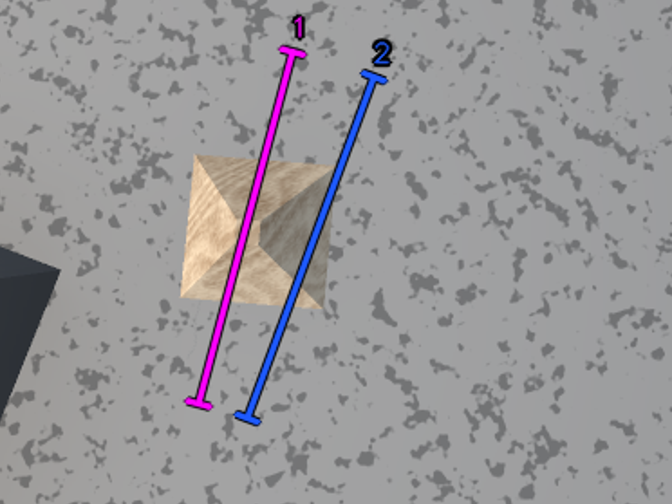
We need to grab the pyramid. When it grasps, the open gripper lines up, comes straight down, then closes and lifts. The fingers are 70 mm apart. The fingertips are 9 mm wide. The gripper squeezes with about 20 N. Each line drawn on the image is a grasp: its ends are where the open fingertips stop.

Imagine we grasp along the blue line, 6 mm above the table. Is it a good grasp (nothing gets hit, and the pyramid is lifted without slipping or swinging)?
No
